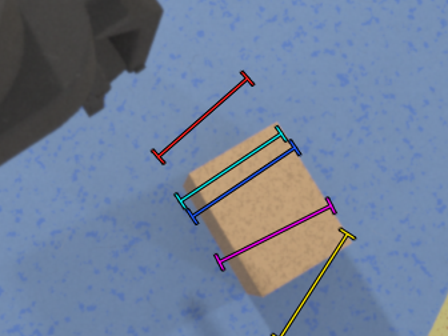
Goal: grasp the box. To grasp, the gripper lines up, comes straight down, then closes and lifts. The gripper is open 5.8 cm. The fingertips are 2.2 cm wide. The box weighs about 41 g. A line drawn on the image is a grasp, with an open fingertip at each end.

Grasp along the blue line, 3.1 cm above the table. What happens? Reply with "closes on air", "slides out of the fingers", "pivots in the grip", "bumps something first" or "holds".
holds
